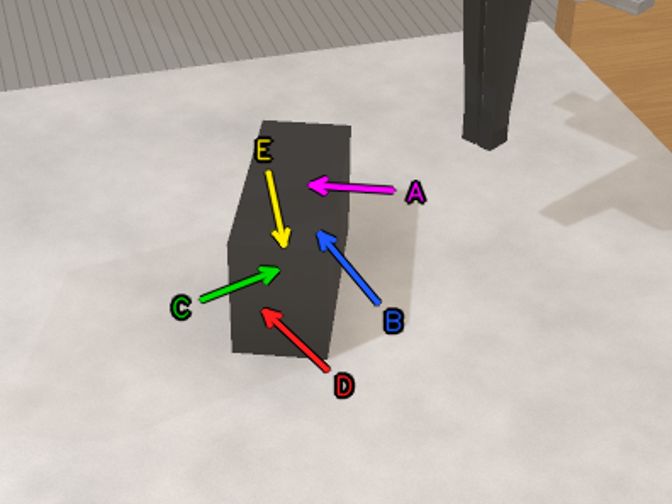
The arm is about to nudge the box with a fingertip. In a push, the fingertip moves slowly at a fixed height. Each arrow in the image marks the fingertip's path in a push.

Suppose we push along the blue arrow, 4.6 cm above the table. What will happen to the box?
It slides, and turns clockwise by about 15° (seen from above).
